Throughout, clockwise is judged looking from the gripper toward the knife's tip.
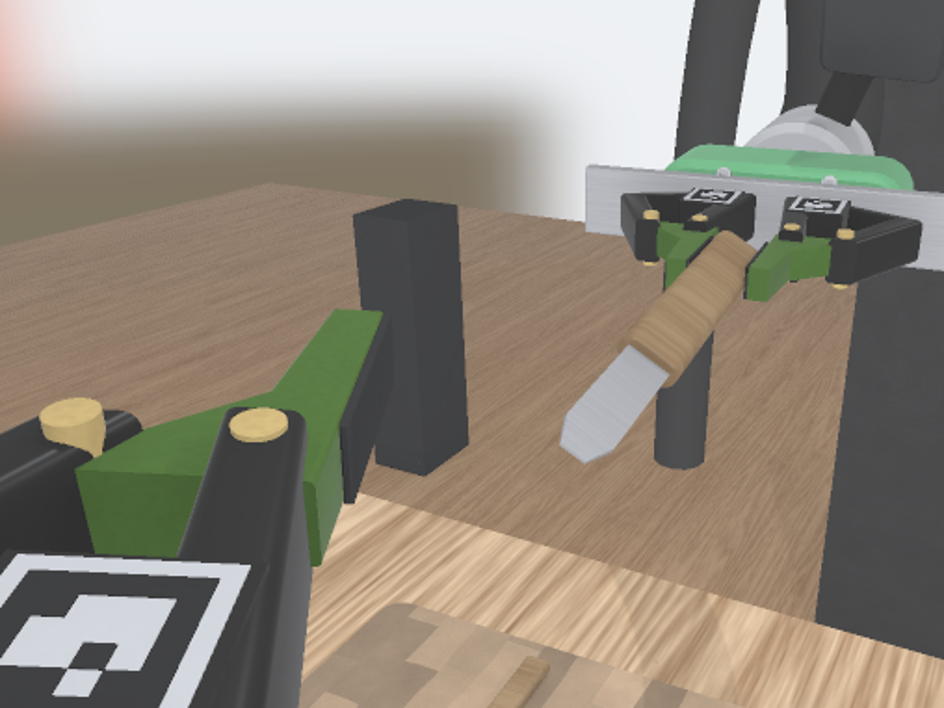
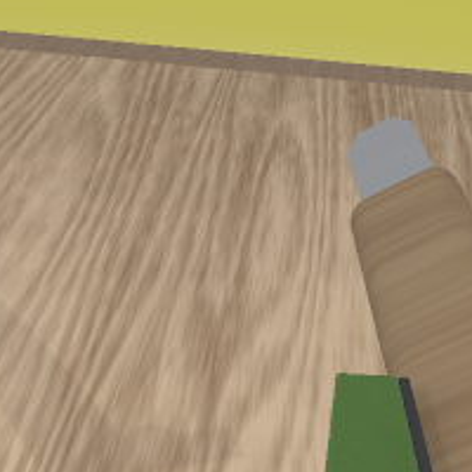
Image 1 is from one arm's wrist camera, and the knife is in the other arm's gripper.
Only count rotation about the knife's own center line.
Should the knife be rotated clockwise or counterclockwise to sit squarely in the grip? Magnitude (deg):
Clockwise, 31 degrees
